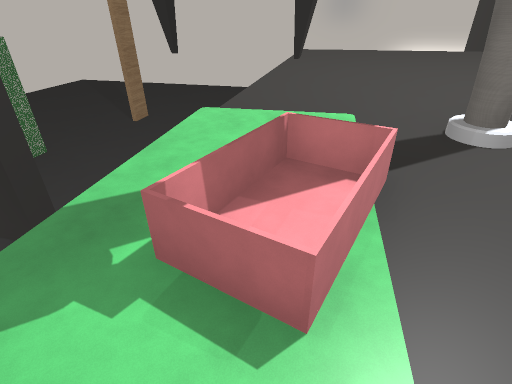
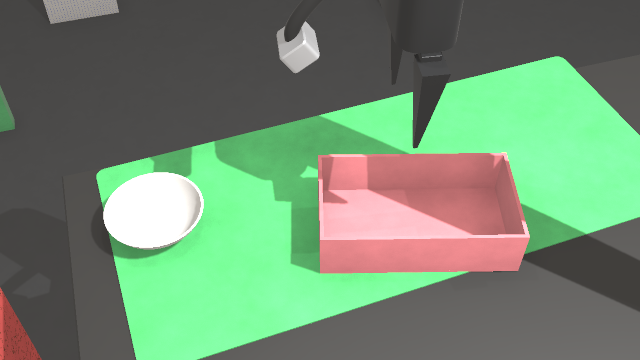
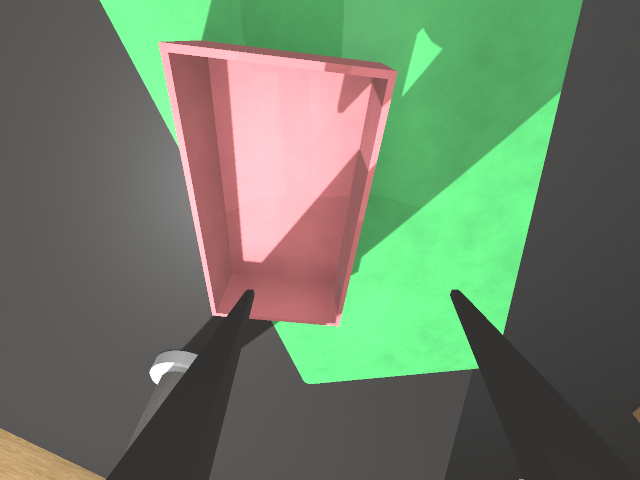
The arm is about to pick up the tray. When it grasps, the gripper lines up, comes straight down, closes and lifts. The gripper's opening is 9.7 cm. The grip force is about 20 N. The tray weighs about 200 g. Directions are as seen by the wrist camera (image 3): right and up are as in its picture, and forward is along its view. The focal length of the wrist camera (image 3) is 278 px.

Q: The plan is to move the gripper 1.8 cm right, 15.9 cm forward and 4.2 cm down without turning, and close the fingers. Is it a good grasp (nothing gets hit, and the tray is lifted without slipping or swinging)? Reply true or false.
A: false

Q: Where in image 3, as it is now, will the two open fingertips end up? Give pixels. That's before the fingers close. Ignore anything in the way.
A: [305, 303] and [396, 303]

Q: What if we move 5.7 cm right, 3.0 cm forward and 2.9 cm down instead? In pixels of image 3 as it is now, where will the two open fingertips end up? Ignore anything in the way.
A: [359, 329] and [522, 330]

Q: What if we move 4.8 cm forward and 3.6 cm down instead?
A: [270, 331] and [416, 332]

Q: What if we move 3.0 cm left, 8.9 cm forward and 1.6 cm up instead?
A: [243, 252] and [362, 251]

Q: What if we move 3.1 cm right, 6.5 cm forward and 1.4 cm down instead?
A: [316, 295] and [451, 295]
